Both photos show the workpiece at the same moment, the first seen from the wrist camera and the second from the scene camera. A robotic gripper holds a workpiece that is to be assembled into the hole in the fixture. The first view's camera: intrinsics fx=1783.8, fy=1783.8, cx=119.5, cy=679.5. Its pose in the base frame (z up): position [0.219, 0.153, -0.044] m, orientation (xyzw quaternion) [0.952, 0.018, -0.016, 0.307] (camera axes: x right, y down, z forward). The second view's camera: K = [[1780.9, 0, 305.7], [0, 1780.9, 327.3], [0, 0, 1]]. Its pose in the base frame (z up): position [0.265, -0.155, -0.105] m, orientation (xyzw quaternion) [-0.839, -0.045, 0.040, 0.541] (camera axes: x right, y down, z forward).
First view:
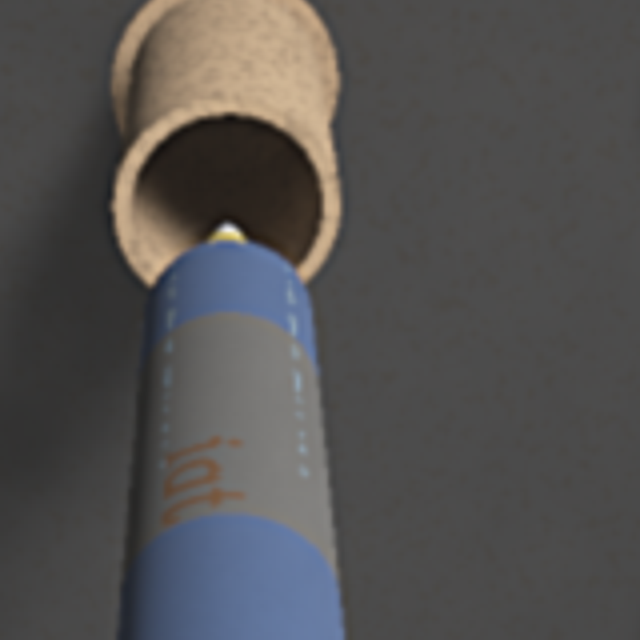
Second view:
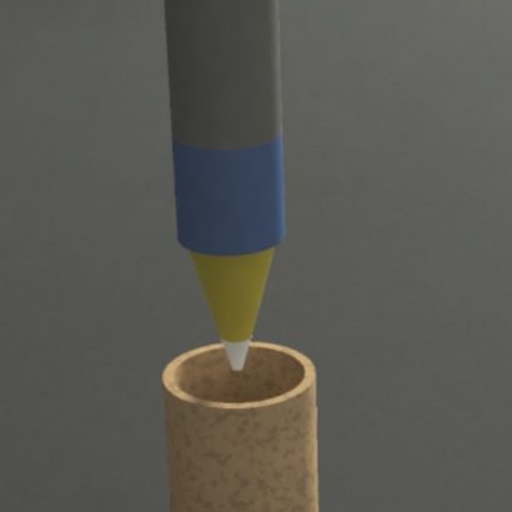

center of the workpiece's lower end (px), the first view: (226, 233)
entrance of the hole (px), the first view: (226, 209)
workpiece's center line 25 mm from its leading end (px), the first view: (227, 337)
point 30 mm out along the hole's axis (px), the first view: (229, 332)
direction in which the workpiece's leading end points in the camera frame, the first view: [0.05, -0.58, 0.81]
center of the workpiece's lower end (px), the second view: (237, 368)
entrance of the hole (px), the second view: (239, 373)
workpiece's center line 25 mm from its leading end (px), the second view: (230, 212)
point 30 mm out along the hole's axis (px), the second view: (231, 187)
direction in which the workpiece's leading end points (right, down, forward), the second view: [0.02, 0.91, 0.41]
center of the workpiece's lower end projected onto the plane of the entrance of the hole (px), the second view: (237, 379)
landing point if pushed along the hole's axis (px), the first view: (226, 227)

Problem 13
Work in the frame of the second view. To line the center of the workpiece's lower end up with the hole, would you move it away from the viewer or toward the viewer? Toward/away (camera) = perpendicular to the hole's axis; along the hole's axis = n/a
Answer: away

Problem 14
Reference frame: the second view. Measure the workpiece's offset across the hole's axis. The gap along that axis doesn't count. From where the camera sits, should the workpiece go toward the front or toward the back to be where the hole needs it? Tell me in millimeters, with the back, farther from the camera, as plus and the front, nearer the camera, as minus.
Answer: +1.9 mm
